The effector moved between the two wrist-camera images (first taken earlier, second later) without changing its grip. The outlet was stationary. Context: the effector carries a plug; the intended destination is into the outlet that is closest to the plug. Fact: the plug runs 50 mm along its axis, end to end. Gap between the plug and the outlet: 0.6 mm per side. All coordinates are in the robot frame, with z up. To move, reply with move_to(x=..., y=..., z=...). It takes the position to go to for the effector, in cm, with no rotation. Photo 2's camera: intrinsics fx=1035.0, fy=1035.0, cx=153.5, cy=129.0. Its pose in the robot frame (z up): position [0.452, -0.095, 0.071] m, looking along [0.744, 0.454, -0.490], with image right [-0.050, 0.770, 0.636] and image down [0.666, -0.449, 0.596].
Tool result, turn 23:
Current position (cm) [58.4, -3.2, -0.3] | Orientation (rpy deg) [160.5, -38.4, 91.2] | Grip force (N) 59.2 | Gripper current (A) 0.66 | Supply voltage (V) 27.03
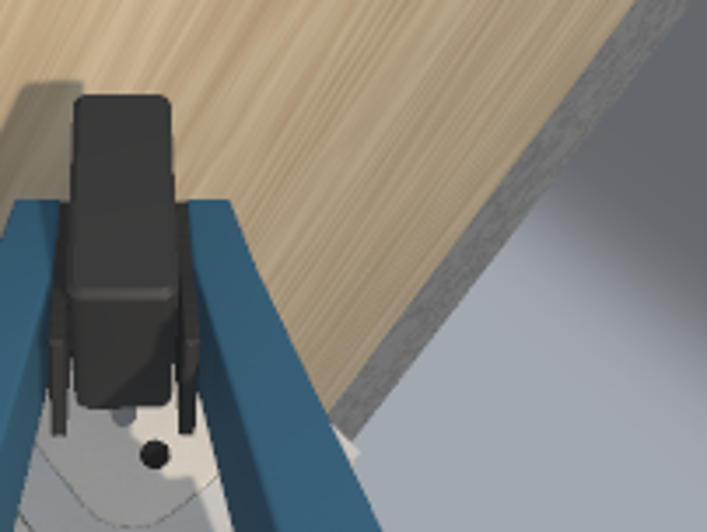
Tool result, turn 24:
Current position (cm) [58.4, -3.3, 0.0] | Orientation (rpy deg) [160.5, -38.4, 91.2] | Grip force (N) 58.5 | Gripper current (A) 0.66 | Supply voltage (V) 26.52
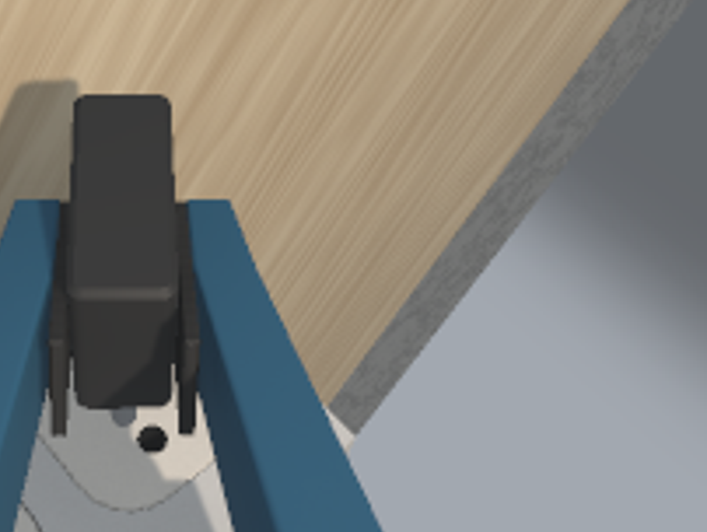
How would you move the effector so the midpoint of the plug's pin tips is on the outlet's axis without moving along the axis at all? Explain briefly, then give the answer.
Now at [58.4, -3.3, 0.0]
Move by [0.0, -0.1, 0.0]
x: 58.4 + 0.0 = 58.4
y: -3.3 - 0.1 = -3.4
z: 0.0 + 0.0 = 0.0
Answer: move_to(x=58.4, y=-3.4, z=0.0)
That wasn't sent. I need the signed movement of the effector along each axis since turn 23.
[0.0, -0.1, 0.3]
